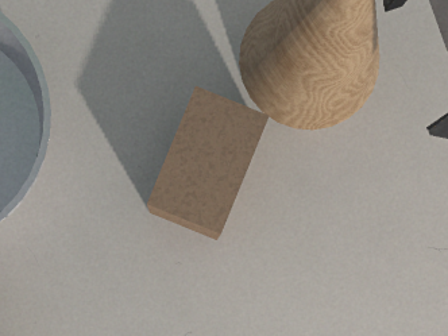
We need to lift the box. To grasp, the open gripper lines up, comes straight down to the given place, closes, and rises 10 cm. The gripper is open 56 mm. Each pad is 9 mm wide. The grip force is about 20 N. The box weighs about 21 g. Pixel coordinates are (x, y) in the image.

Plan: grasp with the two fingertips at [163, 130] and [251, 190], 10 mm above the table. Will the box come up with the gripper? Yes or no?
Yes
